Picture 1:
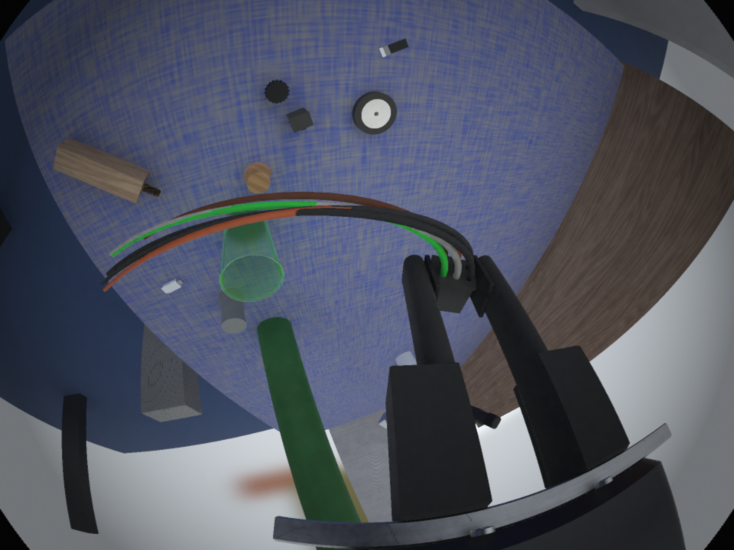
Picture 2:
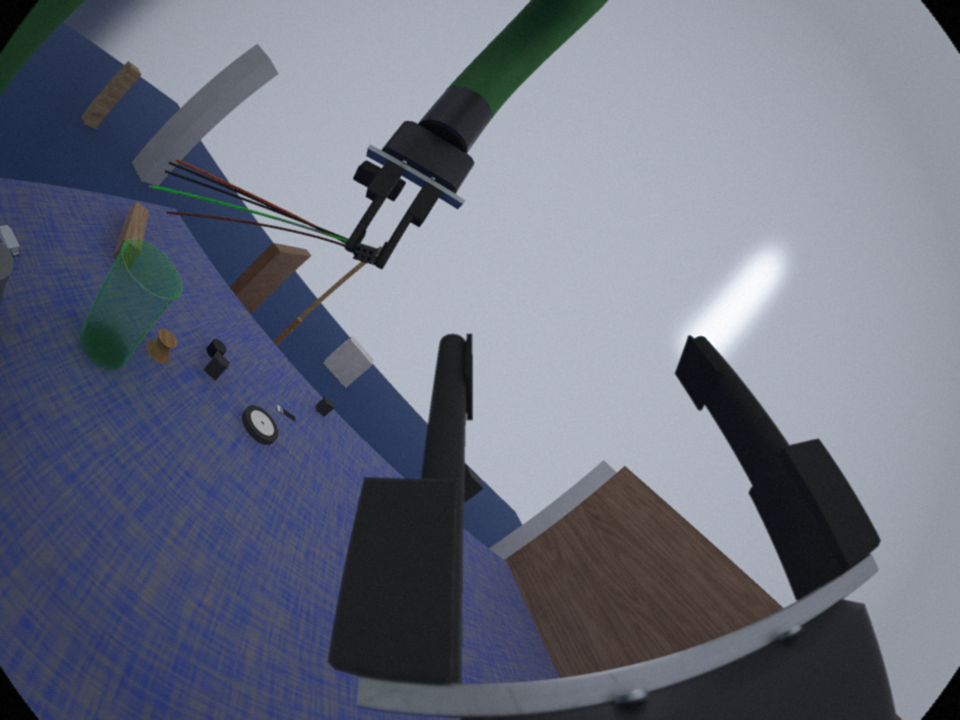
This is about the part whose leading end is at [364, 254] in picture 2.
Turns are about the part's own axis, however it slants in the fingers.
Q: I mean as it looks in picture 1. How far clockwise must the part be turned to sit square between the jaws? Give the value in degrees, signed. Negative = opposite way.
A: -11
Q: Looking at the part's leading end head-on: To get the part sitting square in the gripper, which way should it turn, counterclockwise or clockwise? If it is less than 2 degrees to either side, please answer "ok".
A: Clockwise
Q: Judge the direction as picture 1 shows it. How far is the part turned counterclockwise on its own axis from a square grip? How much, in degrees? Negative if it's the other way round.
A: -11
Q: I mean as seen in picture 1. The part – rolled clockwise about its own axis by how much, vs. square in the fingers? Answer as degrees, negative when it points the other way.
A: 11
